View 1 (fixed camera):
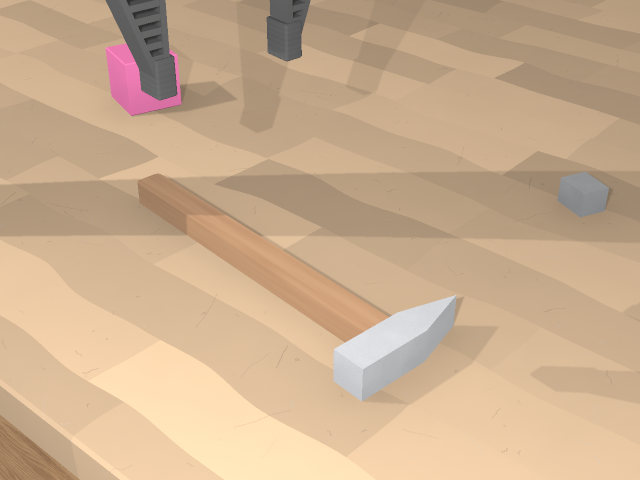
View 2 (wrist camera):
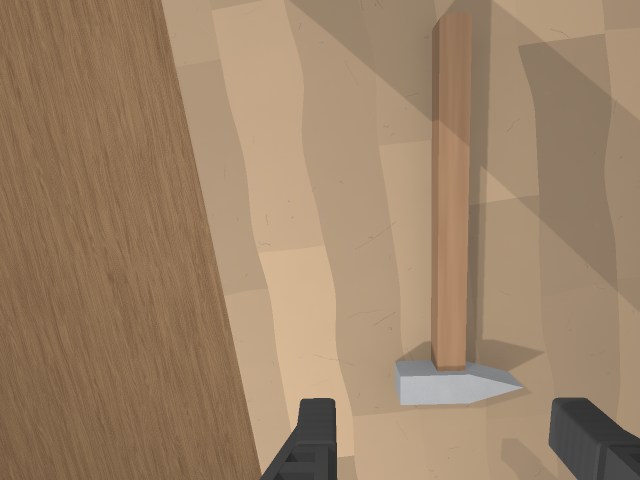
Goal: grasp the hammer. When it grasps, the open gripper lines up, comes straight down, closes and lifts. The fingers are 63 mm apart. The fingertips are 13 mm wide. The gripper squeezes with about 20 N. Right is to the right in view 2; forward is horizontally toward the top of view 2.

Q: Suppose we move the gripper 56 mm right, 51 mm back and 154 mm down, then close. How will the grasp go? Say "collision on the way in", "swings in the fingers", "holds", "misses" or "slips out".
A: holds

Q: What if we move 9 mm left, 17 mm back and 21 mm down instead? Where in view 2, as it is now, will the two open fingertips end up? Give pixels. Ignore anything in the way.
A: (309, 426) and (484, 426)

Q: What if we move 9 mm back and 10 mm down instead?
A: (335, 426) and (527, 426)

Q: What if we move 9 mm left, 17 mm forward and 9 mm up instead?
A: (302, 386) and (539, 385)
